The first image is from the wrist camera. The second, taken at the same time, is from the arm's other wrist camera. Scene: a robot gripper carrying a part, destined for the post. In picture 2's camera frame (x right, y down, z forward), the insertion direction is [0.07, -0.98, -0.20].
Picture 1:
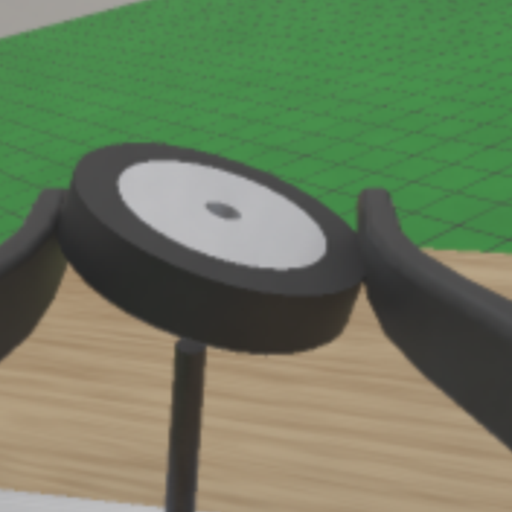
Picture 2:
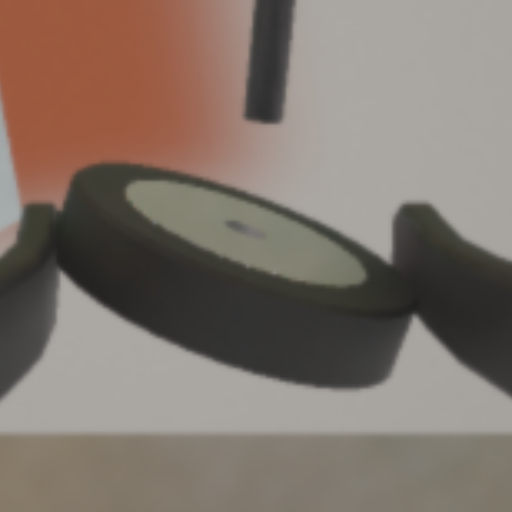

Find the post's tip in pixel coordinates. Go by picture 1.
[190, 345]
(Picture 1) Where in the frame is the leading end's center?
[203, 267]
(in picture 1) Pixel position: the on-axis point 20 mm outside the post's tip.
[198, 230]
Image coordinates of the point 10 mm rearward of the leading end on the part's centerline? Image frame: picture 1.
[222, 212]
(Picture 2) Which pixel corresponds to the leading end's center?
[245, 229]
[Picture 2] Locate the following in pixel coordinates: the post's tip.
[263, 118]
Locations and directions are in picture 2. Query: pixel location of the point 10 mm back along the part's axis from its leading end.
[220, 297]
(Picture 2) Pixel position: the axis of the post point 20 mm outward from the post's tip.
[248, 261]
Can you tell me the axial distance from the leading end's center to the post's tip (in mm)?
14.8 mm
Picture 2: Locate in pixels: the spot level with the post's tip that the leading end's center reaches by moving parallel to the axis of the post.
[255, 122]
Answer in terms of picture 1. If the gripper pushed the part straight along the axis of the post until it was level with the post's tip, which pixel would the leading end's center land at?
[197, 352]
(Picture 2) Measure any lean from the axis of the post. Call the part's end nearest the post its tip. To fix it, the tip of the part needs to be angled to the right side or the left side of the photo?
It needs to be angled to the left side.
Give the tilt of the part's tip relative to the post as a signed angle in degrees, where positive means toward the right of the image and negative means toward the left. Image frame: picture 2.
+14°
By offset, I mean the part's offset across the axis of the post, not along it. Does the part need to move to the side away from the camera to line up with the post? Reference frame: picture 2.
Yes
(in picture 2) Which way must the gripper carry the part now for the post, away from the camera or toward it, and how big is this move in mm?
Away from the camera, 2.4 mm.
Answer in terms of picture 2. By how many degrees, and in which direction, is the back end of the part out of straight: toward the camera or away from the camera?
3°, toward the camera
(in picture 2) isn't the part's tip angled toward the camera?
no
